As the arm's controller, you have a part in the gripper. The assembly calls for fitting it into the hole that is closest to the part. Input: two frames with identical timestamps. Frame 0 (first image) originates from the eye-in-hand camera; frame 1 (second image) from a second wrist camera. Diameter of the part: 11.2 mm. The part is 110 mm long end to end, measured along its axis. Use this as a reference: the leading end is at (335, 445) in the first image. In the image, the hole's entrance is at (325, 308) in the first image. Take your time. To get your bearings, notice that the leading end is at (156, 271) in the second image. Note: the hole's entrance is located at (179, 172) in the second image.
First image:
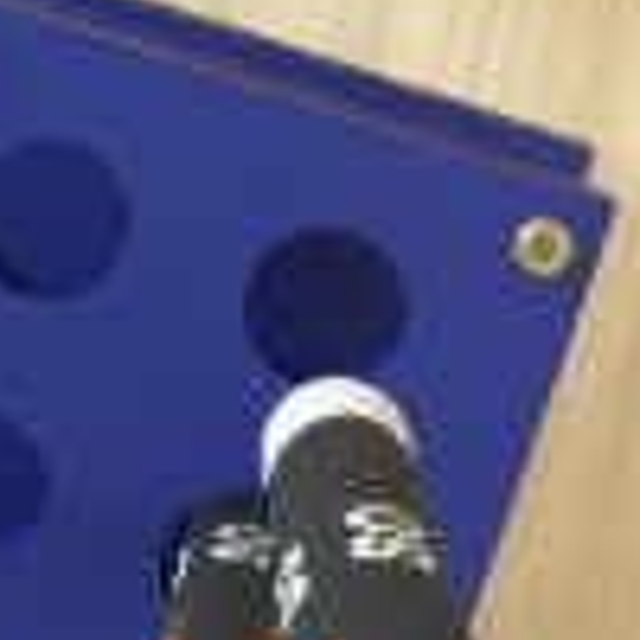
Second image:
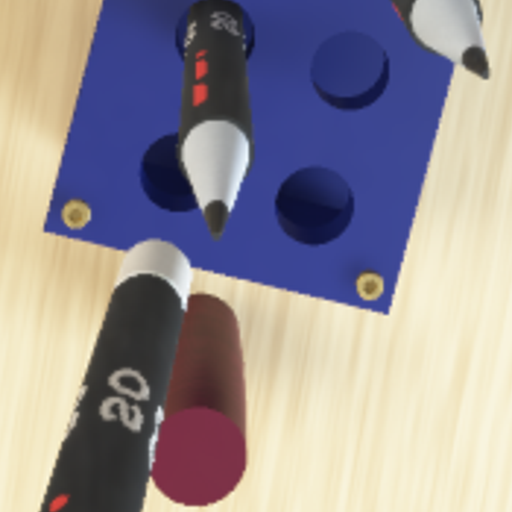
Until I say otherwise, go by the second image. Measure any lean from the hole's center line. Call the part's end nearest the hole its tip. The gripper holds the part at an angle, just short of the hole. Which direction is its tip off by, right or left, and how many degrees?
Right, 5.3 degrees

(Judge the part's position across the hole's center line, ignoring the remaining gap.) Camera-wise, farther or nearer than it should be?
Nearer

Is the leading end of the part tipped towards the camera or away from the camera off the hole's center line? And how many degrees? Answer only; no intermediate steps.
Towards, 1.0 degrees

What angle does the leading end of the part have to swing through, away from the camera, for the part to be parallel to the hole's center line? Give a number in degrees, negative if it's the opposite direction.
1.0
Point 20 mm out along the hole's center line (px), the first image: (316, 361)
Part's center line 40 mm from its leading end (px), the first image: (373, 624)
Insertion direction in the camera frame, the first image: [0.01, -0.21, 0.98]
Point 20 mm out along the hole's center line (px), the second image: (176, 221)
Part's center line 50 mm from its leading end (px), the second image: (93, 504)
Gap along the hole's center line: 3.99 cm
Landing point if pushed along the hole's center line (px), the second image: (167, 165)
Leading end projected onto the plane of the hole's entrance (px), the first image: (350, 325)

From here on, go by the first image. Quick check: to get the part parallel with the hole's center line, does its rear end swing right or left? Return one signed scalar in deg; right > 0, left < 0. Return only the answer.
-5.4

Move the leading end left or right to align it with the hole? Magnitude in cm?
Left, 0.23 cm

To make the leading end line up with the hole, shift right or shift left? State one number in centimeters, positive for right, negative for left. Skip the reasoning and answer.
-0.23
